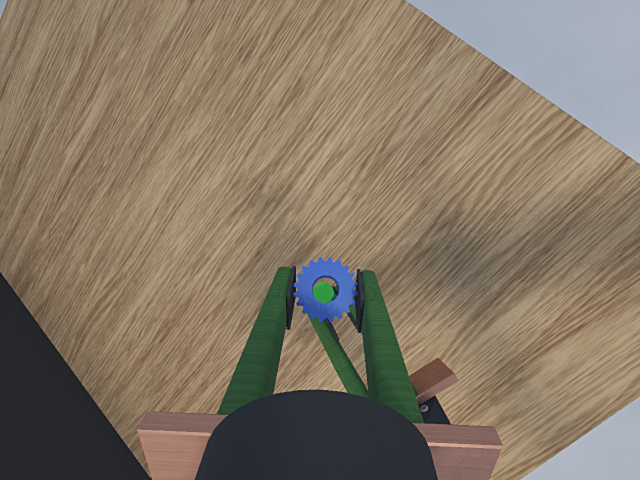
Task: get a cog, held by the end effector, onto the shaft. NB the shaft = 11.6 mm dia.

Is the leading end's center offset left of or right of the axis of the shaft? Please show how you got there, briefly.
Leading end at (325,290), shaft at (323,292)
Gap along the axis ≈ 23.8 mm
Pushed straight on, it lands at (327,292)
Its miss has a component of 4.1 px right
Scale that way ≈ 1.8 px/mm
Offset = 4.1 / 1.8 = 2.3 mm
So: right
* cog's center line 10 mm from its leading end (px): (325,289)
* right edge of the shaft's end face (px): (333,292)
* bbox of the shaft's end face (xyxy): [312, 282, 333, 303]
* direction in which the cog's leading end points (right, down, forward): [0.00, 0.19, 0.98]
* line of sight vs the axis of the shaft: 4°
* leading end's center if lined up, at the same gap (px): (320,290)
